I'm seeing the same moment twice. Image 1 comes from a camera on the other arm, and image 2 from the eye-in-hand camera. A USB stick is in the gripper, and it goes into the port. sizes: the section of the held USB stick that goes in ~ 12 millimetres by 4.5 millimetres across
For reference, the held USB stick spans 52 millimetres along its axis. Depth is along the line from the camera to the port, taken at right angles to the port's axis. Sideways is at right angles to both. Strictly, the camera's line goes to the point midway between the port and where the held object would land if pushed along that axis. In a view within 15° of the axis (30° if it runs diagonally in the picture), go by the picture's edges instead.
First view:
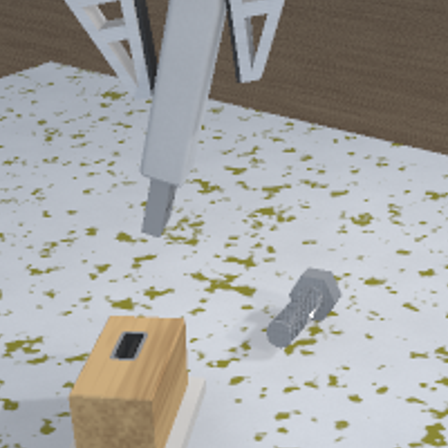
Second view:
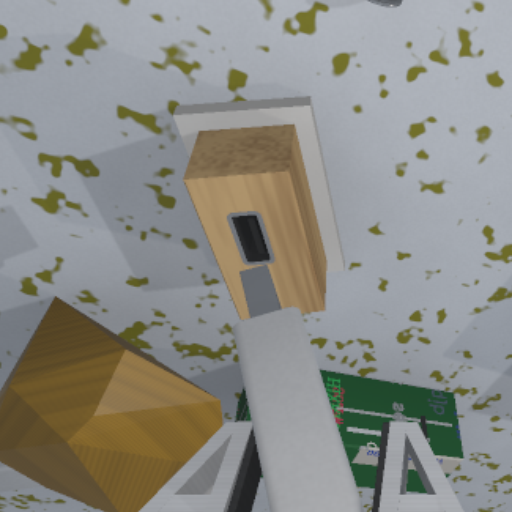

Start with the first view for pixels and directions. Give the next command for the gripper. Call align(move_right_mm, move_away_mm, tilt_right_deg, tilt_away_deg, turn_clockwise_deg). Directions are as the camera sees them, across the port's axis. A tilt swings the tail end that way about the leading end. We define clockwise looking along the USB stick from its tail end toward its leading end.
align(-8.5, -6.5, -15, 4, 0)
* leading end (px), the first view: (156, 224)
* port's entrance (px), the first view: (129, 345)
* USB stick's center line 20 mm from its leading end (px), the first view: (174, 131)
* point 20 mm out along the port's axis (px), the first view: (121, 262)
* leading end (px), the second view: (262, 292)
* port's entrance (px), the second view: (251, 239)
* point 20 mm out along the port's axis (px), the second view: (239, 308)
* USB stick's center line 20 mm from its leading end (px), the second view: (285, 380)
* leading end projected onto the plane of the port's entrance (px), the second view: (274, 203)
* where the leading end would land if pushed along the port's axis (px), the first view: (162, 330)
